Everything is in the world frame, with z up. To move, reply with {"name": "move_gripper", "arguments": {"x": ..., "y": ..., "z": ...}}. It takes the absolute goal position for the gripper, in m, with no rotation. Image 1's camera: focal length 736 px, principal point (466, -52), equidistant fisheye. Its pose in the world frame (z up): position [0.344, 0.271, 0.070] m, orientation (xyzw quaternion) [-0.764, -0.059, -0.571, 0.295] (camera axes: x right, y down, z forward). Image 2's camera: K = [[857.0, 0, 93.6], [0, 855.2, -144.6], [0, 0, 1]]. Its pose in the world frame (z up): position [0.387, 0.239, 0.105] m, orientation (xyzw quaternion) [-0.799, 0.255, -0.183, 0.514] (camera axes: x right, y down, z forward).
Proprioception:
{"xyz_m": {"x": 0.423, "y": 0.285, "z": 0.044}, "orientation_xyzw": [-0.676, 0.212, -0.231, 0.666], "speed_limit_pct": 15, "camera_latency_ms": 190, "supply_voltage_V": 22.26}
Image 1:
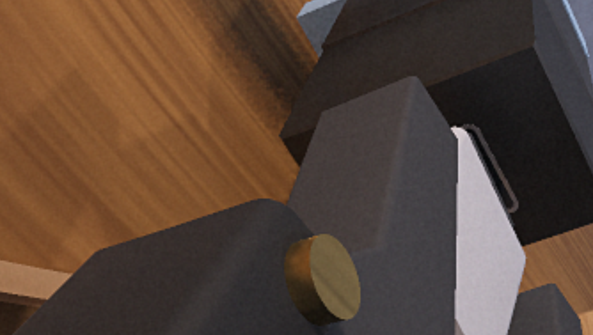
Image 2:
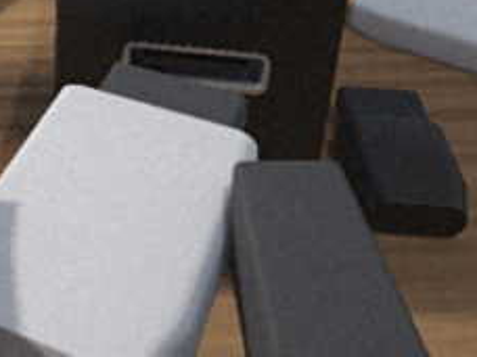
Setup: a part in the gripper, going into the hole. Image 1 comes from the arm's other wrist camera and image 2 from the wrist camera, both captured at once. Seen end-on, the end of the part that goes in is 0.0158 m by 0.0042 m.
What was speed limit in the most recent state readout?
15%

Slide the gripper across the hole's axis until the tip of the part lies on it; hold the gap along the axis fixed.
{"name": "move_gripper", "arguments": {"x": 0.424, "y": 0.284, "z": 0.043}}
